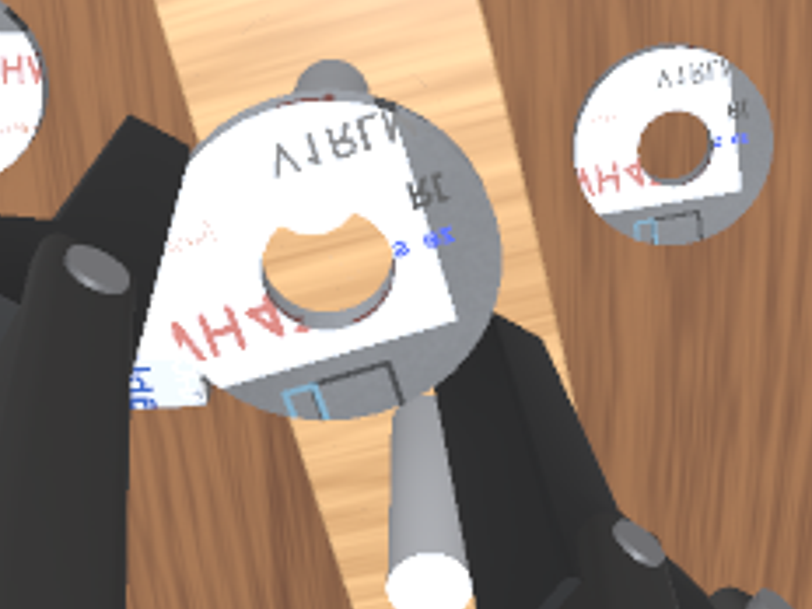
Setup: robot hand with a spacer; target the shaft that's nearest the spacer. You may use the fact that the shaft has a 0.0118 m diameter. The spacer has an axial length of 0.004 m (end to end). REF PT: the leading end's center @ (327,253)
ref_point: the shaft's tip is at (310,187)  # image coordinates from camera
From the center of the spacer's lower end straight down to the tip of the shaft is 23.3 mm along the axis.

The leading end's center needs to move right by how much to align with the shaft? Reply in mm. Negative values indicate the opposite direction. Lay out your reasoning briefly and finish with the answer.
Leading end at (327,253), shaft at (310,187)
Gap along the axis ≈ 23.3 mm
Pushed straight on, it lands at (338,184)
Its miss has a component of 26.8 px right
Scale that way ≈ 8.45 px/mm
Offset = 26.8 / 8.45 = 3.2 mm
Answer: -3.2
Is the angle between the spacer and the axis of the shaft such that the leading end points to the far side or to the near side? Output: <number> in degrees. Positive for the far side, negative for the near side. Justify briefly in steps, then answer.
If it were straight, the spacer would be seen about 21° from end-on
It's seen about 24° from end-on
Its rear end leans 24 - 21 = 3° to the far side, so its leading end points to the near side
Answer: -3
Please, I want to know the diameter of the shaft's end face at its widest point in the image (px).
99
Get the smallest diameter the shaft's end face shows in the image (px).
93
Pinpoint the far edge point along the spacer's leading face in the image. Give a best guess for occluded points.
(296,398)
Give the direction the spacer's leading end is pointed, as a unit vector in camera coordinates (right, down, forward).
[-0.01, -0.42, 0.91]
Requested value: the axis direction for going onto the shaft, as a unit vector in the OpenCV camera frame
[0.06, -0.37, 0.93]
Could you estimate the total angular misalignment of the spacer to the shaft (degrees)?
5
